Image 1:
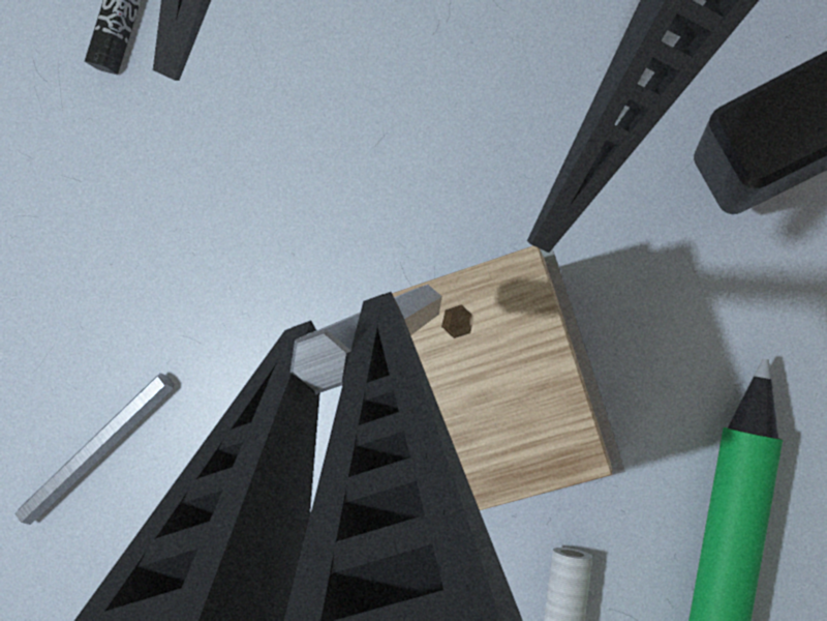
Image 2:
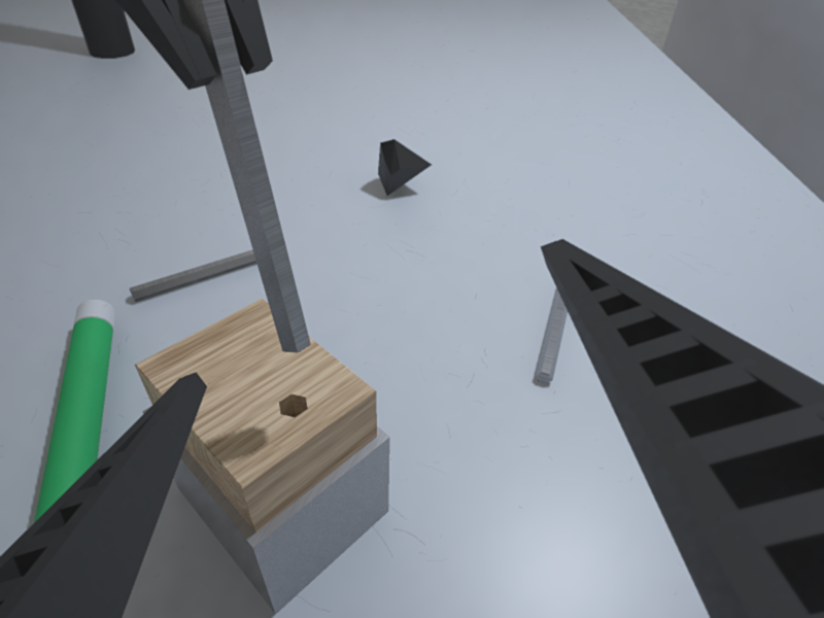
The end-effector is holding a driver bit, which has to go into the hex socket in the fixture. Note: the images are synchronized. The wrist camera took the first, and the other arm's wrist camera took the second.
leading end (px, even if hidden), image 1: (425, 302)
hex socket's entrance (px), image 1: (457, 321)
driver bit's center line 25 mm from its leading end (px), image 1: (403, 314)
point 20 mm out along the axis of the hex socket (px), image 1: (441, 316)
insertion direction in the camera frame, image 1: [0.23, 0.07, 0.97]
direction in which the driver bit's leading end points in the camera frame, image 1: [0.18, -0.10, 0.98]
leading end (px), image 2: (296, 345)
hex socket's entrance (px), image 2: (293, 405)
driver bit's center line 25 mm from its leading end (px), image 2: (271, 254)
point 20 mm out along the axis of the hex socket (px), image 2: (284, 355)
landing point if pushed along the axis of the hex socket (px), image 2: (305, 408)
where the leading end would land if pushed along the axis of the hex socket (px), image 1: (447, 310)
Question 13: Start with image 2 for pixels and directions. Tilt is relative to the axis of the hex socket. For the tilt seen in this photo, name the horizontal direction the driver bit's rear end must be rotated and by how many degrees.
Right, 5°
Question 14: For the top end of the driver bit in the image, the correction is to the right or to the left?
right
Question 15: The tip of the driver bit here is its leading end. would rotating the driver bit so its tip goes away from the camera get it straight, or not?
yes
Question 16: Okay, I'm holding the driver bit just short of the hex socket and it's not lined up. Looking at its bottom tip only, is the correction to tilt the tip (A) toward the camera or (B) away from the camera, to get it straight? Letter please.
B
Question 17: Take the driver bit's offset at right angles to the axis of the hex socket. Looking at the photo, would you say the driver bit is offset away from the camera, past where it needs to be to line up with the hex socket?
No
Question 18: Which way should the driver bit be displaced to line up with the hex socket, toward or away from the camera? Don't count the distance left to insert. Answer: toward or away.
away
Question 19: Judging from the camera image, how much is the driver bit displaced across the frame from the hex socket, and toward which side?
3.2 mm toward the right
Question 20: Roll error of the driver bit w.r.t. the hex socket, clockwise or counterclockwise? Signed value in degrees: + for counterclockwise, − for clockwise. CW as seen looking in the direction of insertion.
1
